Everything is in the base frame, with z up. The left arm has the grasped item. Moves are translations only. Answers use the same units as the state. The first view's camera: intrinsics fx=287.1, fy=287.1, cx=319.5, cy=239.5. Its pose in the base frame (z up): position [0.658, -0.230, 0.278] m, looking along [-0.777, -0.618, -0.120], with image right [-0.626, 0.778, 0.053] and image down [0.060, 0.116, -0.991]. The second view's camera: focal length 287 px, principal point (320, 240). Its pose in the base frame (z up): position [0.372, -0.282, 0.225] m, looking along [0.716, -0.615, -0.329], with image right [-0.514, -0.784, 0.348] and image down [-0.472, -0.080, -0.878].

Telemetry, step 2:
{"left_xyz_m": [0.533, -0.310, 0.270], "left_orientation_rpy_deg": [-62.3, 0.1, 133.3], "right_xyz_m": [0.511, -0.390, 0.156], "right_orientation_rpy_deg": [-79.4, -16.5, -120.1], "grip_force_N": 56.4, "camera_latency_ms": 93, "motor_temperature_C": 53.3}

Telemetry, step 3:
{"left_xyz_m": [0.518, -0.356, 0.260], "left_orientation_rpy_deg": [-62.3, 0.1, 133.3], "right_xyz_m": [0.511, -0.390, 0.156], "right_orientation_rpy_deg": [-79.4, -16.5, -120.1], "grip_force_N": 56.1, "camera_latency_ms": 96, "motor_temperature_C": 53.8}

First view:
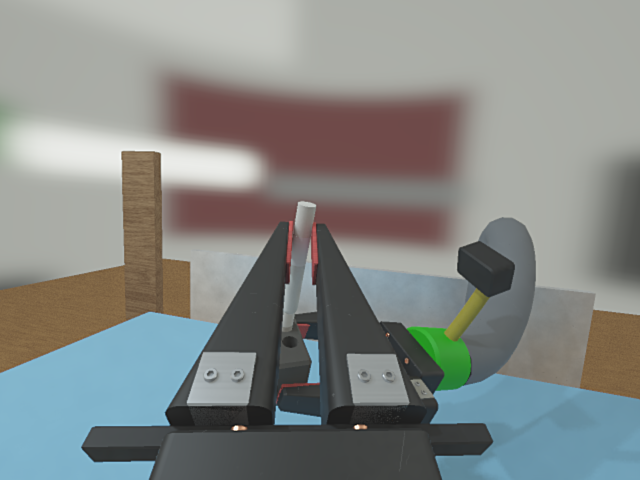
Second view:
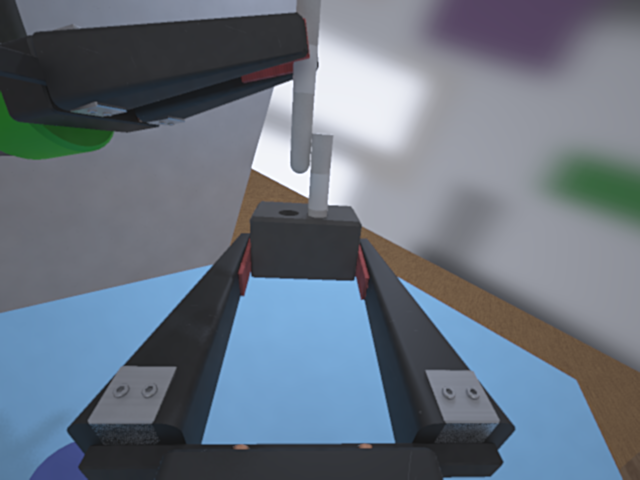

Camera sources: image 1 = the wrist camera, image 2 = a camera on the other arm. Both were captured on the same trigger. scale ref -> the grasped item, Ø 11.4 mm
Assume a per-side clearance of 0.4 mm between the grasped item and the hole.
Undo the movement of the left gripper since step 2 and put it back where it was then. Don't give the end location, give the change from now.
[0.015, 0.046, 0.010]

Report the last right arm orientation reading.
[-79.4, -16.5, -120.1]

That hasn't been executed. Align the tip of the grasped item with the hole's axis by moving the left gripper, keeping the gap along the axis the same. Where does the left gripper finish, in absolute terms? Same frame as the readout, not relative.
[0.518, -0.350, 0.258]
